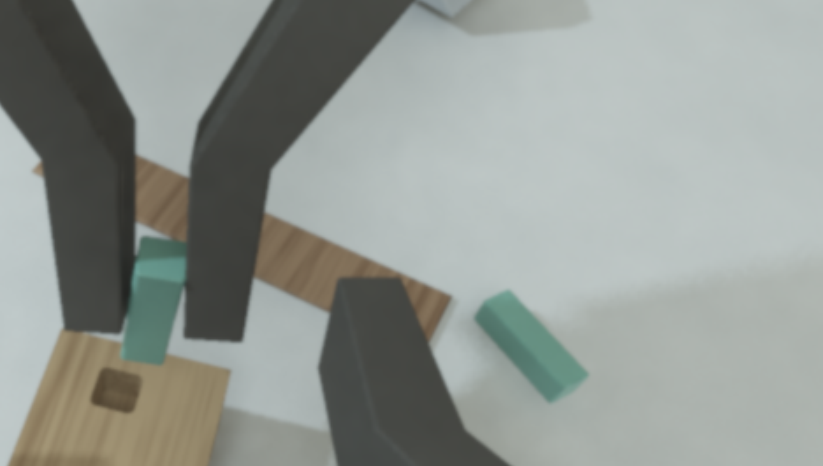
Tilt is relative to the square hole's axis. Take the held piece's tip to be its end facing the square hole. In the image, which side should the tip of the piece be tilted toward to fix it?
Right
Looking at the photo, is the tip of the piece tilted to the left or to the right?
To the left.
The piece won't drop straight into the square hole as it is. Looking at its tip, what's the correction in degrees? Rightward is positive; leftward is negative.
+4.8°
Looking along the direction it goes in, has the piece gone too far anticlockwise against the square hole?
Yes
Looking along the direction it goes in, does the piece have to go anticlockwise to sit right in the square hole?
No
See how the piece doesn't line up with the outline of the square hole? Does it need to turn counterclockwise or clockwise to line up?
clockwise
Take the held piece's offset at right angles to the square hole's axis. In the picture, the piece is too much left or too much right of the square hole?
Too much right
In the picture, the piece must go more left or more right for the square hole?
More left
